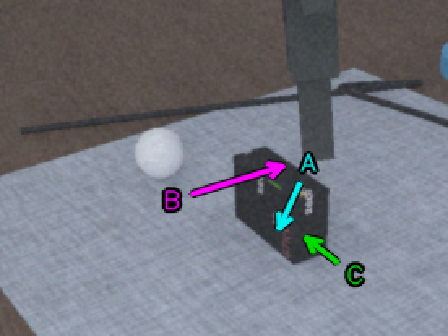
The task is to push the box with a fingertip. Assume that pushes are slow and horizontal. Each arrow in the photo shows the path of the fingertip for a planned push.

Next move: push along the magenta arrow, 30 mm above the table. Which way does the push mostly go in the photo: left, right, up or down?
right

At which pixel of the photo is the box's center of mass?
(279, 203)

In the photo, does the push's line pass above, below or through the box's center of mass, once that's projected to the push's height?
Above it

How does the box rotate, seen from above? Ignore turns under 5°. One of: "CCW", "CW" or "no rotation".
CW
